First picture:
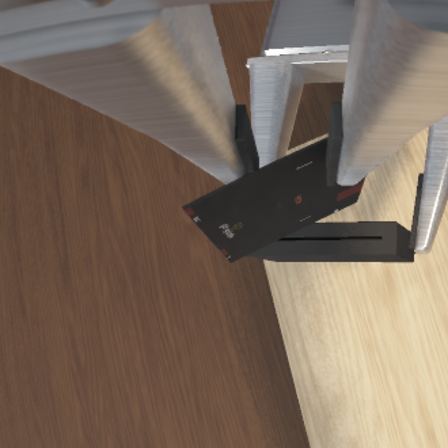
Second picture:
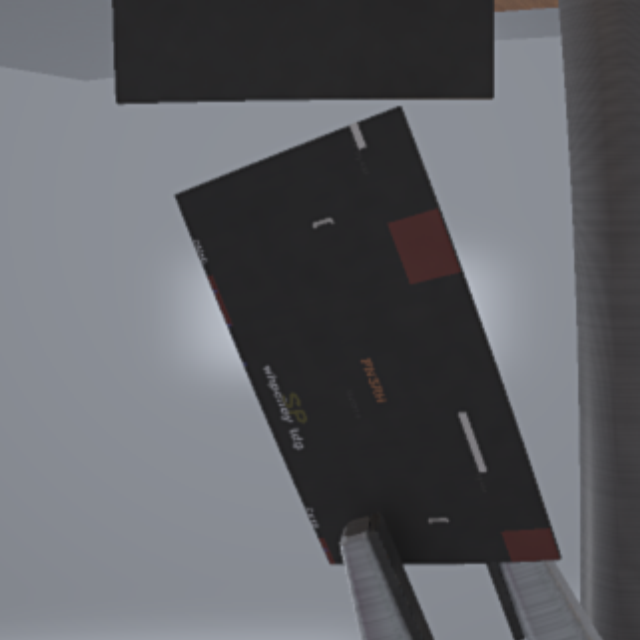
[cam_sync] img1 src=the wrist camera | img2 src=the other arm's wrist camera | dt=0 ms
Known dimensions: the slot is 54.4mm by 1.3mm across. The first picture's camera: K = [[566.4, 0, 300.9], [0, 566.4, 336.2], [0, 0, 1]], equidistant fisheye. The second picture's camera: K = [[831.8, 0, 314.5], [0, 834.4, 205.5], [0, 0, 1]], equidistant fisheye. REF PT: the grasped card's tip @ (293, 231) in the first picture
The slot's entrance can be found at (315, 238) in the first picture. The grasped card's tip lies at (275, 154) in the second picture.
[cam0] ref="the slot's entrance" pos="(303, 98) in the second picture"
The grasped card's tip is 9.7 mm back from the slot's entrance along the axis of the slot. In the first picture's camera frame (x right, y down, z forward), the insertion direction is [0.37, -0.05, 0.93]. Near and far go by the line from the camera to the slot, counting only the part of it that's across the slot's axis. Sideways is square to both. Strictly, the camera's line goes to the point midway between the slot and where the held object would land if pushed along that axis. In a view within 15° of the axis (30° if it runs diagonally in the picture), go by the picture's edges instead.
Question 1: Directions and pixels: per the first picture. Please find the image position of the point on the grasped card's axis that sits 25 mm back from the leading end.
(292, 216)
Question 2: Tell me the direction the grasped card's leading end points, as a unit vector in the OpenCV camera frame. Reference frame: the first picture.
[0.01, 0.02, 1.00]
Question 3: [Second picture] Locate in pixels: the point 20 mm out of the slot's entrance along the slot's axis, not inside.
(306, 209)
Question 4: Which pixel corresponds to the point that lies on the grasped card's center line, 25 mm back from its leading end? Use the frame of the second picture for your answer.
(326, 284)
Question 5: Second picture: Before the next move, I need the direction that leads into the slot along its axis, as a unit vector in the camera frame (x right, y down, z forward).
[-0.02, -0.98, -0.20]
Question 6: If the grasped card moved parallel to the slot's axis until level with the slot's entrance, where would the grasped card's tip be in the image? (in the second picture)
(273, 99)
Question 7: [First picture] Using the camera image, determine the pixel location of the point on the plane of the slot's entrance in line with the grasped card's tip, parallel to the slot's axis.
(303, 234)
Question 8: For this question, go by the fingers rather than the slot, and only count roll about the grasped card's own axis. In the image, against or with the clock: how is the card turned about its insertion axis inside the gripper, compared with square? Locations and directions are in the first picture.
against the clock
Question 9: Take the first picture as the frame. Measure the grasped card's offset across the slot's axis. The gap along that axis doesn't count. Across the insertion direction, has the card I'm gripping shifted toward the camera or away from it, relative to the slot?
It has shifted away from the camera.
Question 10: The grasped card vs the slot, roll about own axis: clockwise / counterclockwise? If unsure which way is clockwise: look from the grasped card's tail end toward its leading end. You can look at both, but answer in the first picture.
counterclockwise
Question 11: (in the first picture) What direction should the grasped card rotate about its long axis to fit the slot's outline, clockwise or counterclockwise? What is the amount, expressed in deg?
28.5 degrees clockwise
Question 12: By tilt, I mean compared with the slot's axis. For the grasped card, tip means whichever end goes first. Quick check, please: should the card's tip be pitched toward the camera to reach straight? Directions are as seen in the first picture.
Yes
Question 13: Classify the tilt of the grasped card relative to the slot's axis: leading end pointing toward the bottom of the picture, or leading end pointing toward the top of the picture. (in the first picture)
down
